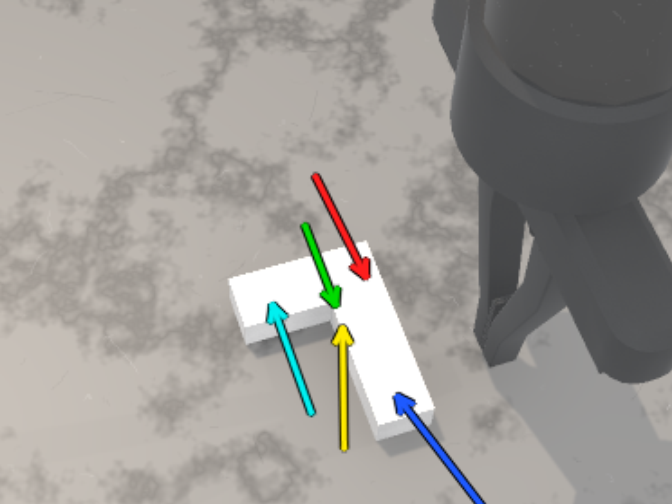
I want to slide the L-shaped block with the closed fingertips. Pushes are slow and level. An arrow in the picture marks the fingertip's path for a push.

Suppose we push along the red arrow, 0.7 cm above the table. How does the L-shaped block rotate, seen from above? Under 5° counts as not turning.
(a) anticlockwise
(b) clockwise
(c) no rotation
b
